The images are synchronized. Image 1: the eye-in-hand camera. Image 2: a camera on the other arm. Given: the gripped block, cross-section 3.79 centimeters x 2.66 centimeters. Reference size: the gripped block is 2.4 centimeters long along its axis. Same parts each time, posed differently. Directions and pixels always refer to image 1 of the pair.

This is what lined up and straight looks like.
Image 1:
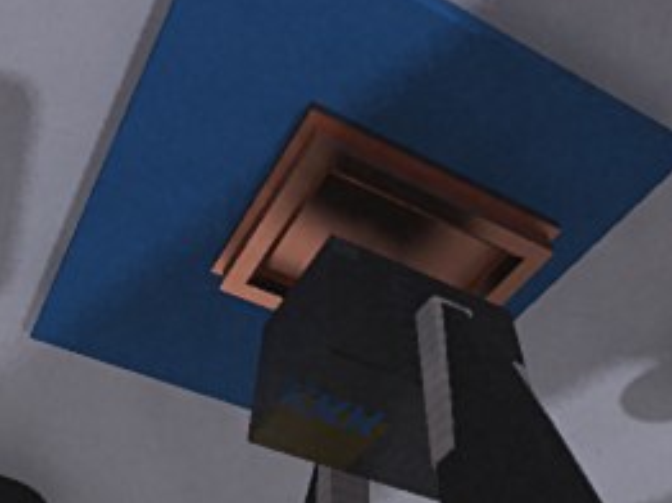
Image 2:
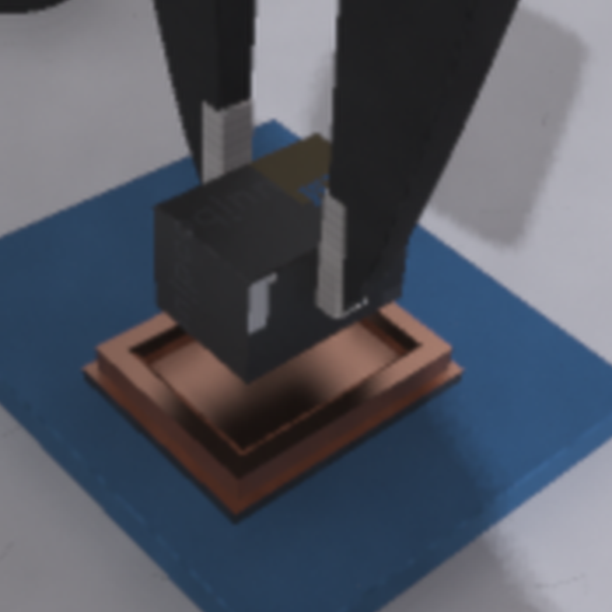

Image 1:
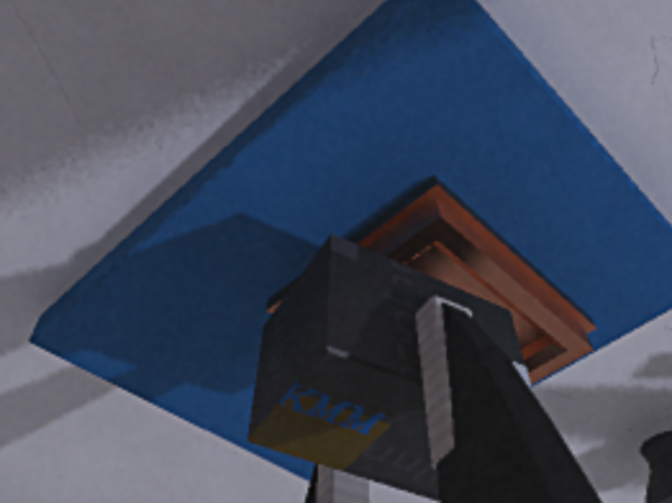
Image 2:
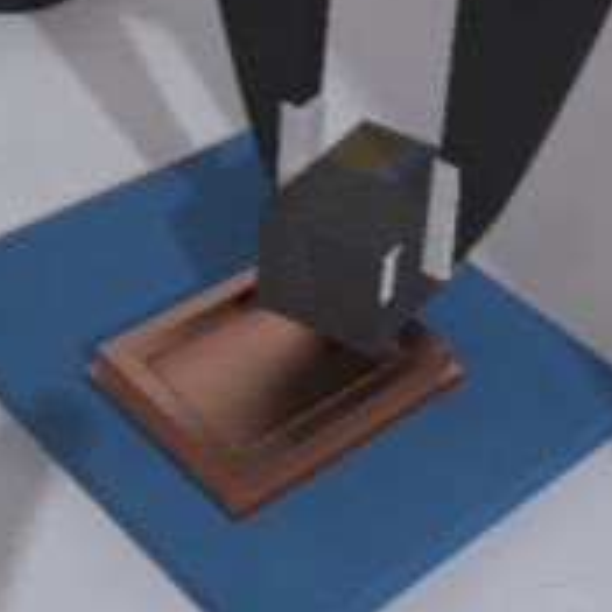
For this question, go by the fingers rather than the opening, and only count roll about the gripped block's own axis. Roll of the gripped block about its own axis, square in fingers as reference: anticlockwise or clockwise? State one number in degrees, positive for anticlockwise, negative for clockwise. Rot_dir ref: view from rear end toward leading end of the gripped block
0
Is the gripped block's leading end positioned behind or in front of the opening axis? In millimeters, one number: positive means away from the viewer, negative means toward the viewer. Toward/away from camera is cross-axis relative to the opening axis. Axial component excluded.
-18.2
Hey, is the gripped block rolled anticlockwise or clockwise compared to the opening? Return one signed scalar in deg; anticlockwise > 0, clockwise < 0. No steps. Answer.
17

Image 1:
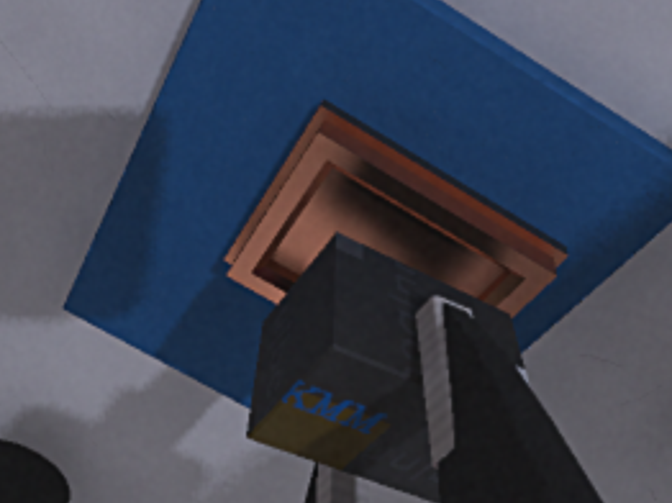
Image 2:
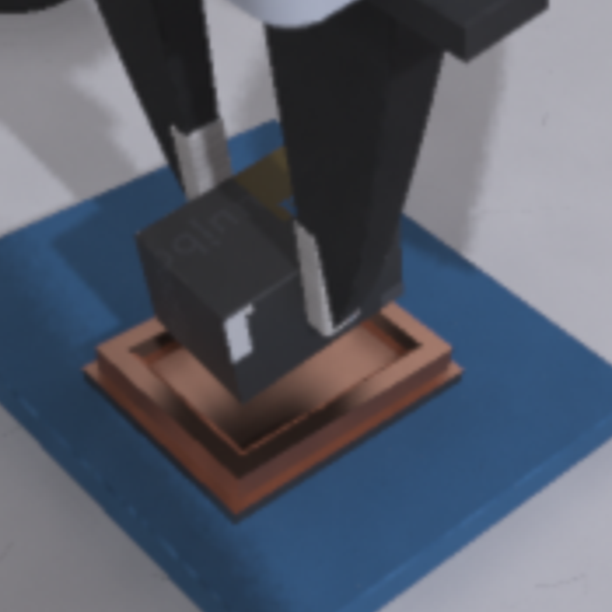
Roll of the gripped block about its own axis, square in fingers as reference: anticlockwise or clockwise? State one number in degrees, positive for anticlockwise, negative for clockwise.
-2
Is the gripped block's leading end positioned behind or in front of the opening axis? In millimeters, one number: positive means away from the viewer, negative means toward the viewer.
-1.1
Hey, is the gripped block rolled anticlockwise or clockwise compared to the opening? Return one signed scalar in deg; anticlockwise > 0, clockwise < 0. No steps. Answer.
-2

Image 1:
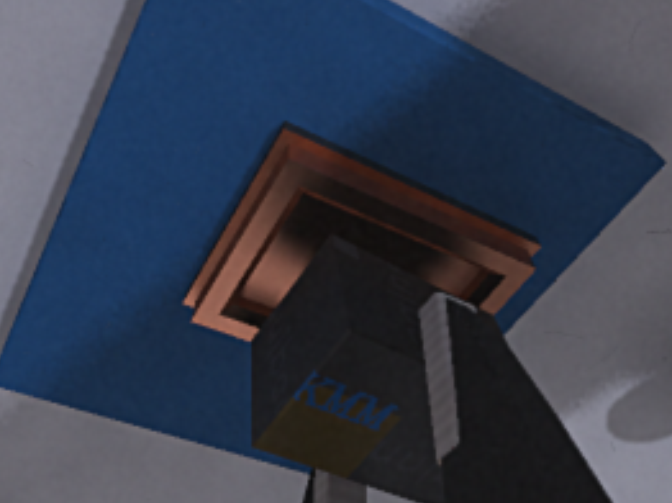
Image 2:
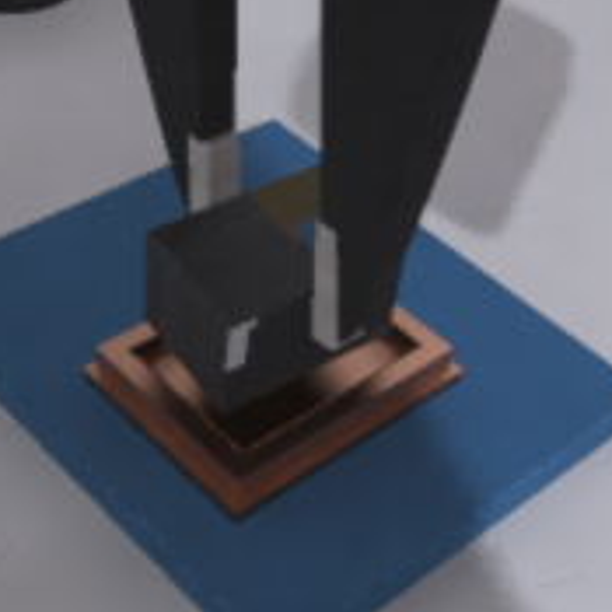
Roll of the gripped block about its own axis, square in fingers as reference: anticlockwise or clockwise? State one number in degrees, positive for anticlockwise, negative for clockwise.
-6
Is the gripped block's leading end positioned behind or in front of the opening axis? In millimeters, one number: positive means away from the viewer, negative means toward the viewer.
1.8
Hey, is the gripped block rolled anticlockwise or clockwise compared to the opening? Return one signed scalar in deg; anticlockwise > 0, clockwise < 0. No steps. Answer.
-5

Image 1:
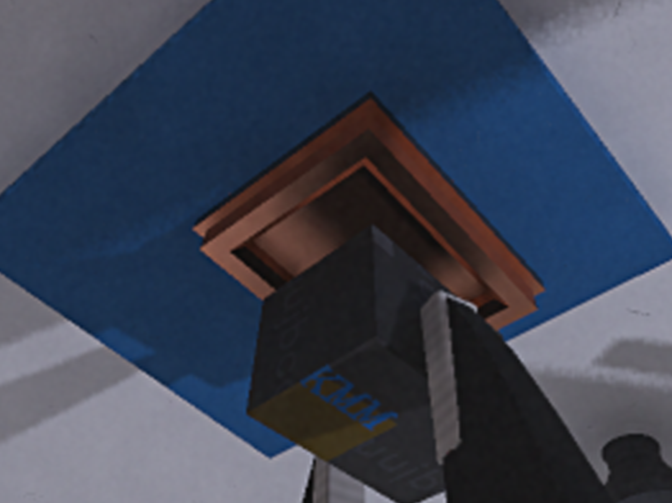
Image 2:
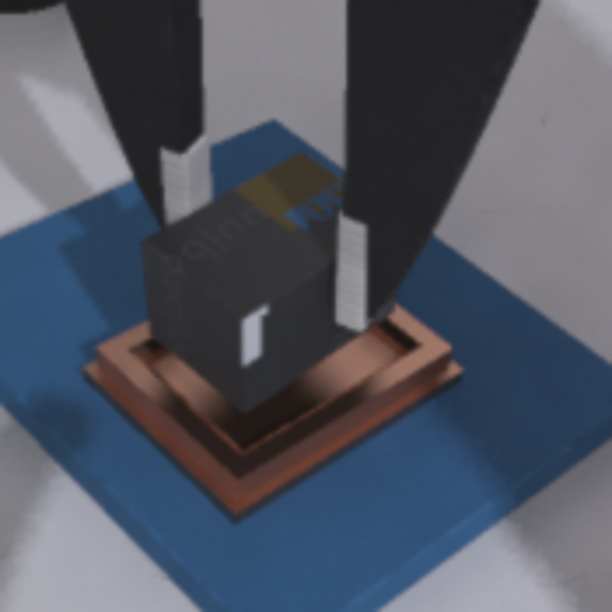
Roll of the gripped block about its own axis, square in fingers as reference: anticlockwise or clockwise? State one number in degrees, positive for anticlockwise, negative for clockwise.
-18
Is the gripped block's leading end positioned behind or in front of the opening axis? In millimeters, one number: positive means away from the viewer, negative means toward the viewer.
1.1
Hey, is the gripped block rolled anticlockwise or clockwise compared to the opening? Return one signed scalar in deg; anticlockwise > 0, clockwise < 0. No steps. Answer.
2

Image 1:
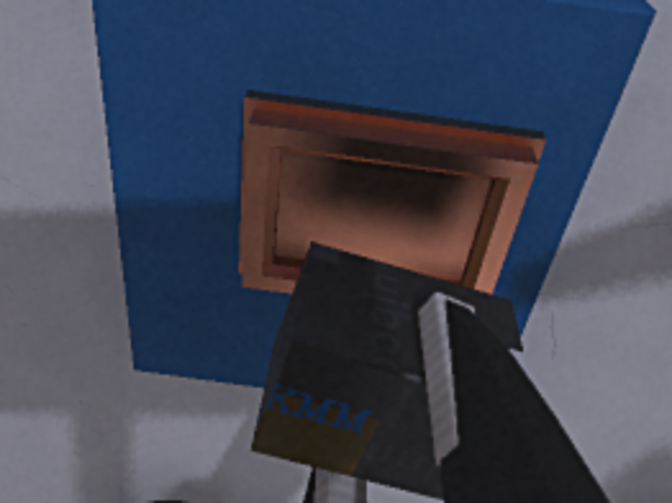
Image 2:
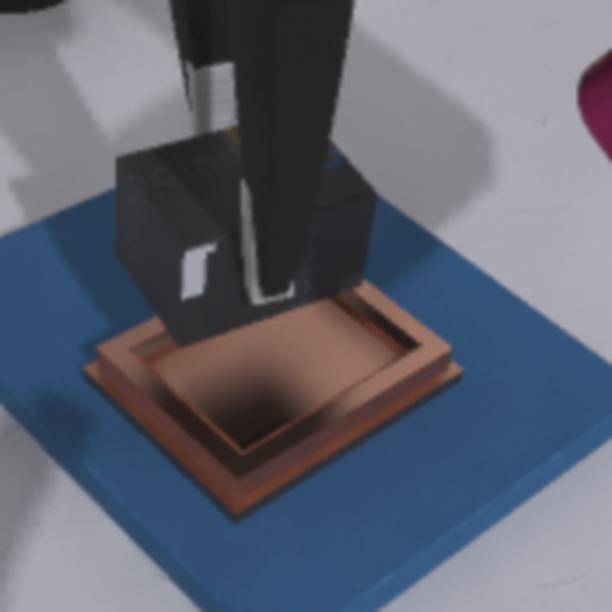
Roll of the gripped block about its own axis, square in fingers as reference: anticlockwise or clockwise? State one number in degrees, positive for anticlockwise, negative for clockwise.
12
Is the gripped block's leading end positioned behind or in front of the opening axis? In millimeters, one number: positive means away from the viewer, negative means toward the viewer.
8.1
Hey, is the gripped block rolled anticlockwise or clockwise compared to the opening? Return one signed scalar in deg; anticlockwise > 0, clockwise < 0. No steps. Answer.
-10
